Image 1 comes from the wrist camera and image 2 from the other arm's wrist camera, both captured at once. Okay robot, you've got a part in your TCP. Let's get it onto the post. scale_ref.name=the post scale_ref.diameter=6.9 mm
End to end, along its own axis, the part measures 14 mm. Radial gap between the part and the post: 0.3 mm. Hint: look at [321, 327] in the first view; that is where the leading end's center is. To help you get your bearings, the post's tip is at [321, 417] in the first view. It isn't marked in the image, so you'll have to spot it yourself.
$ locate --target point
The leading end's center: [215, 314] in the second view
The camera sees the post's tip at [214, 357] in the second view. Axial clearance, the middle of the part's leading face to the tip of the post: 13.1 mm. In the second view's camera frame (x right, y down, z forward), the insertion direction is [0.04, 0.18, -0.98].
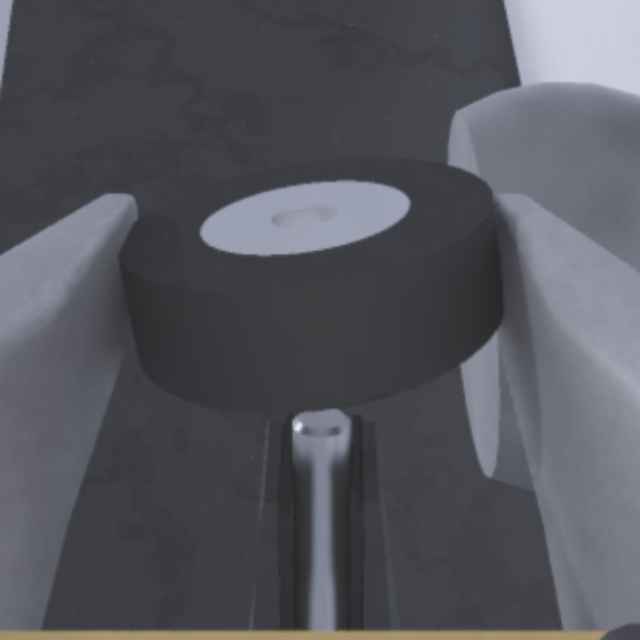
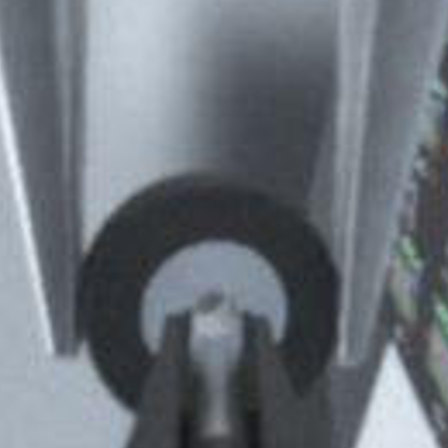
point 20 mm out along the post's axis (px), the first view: [320, 260]
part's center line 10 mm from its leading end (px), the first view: [309, 245]
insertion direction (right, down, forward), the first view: [0.00, 0.96, 0.29]
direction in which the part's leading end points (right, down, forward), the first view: [0.13, 0.95, 0.29]
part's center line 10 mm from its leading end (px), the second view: [206, 298]
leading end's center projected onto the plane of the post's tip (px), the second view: [216, 337]
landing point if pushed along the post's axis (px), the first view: [322, 430]

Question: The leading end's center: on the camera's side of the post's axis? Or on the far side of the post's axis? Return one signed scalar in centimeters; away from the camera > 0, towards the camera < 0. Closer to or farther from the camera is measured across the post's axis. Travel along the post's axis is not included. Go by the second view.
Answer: -0.30

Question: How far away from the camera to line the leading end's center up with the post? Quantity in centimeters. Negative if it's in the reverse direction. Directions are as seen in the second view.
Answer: 0.30

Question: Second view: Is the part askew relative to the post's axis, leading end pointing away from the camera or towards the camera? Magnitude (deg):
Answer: away, 1°

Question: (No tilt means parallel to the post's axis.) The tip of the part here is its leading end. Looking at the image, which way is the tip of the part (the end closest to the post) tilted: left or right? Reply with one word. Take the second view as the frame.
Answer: right

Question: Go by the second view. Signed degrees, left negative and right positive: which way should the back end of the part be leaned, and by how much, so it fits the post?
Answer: +8°
